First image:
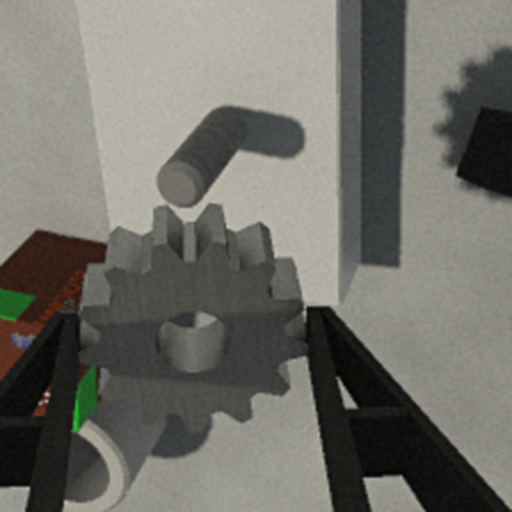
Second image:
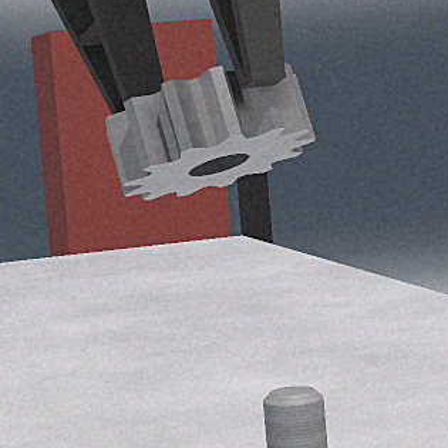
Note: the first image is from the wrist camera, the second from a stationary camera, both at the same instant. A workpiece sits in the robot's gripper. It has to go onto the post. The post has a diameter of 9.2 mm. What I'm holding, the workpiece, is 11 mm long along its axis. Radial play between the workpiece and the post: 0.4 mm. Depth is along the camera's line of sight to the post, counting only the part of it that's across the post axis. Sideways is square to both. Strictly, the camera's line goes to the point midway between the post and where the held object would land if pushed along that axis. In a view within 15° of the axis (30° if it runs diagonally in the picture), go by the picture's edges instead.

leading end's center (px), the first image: [191, 299]
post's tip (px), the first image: [178, 188]
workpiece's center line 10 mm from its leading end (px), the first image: [192, 338]
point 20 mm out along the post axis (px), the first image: [135, 241]
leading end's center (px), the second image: [219, 165]
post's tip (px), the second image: [292, 390]
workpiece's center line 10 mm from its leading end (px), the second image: [201, 106]
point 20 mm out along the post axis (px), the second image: [281, 259]
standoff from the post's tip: 34.3 mm
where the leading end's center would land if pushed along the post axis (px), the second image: [237, 379]
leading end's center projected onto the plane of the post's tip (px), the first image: [257, 197]
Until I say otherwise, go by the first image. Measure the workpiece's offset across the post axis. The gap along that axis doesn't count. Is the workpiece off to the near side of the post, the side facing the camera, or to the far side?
near
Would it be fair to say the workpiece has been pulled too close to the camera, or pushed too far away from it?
pulled
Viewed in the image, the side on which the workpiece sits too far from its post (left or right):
Right
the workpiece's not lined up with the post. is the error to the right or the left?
to the right
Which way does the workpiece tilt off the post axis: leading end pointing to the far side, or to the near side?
far side
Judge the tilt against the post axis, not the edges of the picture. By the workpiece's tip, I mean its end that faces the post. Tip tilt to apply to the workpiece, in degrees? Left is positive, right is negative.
-17°
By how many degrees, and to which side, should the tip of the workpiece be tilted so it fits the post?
17° to the right
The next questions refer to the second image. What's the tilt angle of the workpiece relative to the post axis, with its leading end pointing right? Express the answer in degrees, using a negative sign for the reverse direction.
11
